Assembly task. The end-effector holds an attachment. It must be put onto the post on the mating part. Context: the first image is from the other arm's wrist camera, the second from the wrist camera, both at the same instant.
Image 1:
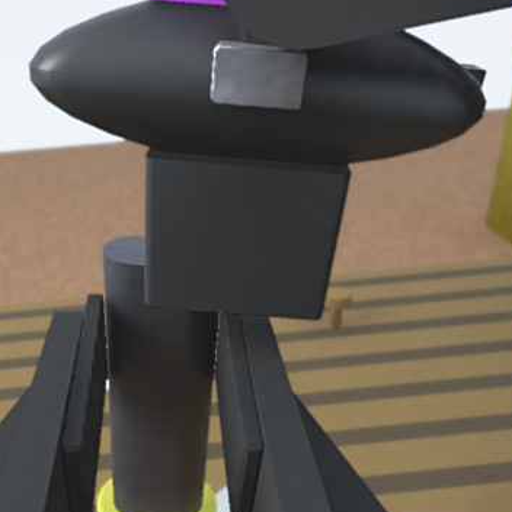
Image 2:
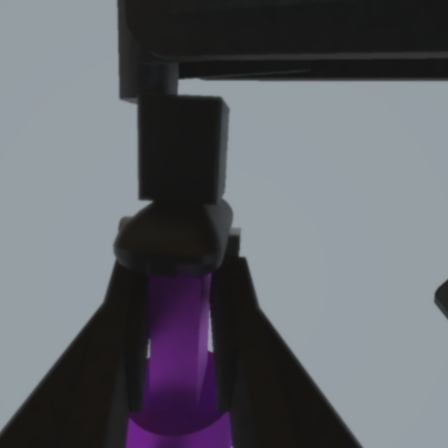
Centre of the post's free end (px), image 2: (150, 102)
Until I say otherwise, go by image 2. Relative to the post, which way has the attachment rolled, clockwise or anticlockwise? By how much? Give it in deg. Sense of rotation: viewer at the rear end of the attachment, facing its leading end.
Clockwise, 2°
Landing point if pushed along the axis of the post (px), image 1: (234, 288)
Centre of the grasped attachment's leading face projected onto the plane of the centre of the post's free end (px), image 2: (188, 99)
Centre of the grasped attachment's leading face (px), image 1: (234, 287)
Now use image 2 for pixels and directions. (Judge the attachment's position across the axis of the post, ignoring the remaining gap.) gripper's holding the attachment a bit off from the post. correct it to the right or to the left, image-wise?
to the left
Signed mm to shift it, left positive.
7.7 mm
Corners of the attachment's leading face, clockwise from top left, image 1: (158, 257), (312, 271), (322, 322), (143, 307)
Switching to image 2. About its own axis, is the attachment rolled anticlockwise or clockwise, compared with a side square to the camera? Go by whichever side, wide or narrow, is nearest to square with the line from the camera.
Anticlockwise
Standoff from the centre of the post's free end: 0.1 mm
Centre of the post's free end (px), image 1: (163, 251)
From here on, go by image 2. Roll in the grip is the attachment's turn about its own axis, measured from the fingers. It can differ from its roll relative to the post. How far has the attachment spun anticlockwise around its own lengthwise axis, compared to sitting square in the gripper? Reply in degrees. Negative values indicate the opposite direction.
10
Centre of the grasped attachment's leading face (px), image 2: (188, 100)
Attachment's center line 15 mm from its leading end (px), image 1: (246, 172)
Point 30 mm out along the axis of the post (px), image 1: (169, 11)
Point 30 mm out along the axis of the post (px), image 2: (150, 239)
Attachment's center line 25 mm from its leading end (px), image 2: (185, 230)
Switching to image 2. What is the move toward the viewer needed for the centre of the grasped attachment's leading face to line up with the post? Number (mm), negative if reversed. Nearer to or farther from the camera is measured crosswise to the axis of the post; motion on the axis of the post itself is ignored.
-12.3
